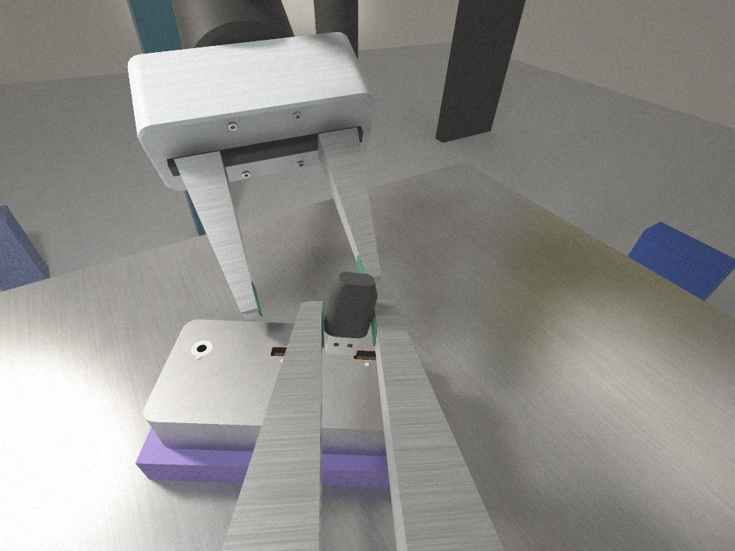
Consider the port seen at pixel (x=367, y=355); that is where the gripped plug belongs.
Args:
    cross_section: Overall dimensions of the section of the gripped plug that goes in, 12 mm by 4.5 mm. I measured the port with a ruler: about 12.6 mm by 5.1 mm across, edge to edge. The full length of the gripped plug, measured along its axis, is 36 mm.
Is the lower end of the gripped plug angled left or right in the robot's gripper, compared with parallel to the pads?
Left
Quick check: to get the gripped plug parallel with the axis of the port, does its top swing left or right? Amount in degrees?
Left, 8°
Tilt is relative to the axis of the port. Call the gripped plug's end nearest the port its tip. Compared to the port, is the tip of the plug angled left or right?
Left.
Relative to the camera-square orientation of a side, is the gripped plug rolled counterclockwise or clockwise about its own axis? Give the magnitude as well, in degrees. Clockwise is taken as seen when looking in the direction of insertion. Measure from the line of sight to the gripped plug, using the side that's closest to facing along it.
Counterclockwise, 12°
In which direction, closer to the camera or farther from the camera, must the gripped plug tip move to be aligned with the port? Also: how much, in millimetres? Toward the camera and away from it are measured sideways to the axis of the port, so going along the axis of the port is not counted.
Farther, 16.9 mm
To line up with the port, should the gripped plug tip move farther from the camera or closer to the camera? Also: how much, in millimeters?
Farther, 16.9 mm
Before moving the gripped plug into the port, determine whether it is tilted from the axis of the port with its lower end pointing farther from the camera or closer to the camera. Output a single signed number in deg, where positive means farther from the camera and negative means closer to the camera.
-6
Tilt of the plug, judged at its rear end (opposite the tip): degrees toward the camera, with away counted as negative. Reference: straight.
-6°
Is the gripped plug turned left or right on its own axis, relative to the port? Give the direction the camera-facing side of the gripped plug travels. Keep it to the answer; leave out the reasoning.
Right
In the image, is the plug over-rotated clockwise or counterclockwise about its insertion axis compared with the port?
counterclockwise
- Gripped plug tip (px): (340, 350)
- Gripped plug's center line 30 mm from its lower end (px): (353, 292)
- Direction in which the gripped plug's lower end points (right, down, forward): [-0.19, 0.79, 0.58]
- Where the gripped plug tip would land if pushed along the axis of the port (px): (340, 385)
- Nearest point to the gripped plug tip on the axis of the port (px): (370, 319)
